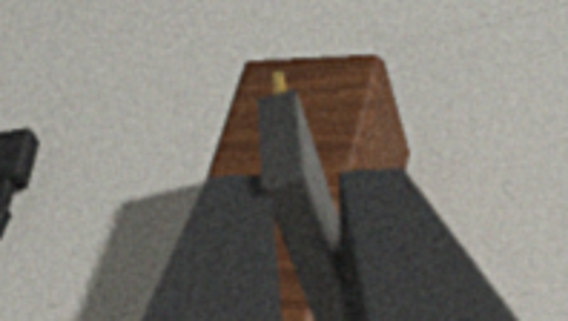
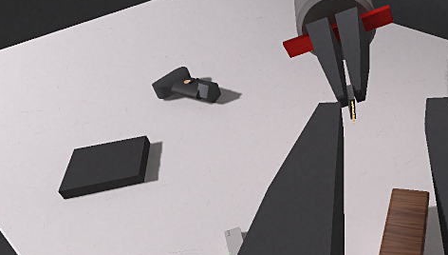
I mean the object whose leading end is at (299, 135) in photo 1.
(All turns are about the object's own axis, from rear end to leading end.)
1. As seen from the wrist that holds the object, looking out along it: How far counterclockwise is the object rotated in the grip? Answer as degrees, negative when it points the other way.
+15

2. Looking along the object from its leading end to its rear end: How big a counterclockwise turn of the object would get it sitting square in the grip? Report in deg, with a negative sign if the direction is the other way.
+15

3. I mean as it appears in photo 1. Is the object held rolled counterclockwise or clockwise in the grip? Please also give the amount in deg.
15° counterclockwise

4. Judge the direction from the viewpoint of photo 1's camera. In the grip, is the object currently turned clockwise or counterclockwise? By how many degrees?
15° counterclockwise
